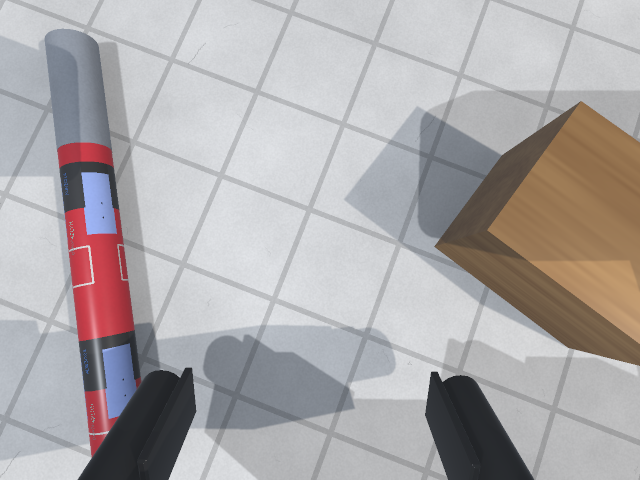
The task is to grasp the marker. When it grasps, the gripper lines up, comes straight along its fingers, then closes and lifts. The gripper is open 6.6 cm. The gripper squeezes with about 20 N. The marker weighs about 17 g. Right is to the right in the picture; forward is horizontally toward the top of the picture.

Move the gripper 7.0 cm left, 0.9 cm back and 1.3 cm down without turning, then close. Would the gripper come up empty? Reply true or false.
false

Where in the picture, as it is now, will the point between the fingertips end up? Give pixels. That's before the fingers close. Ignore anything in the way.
(87, 410)

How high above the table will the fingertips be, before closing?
1.0 cm
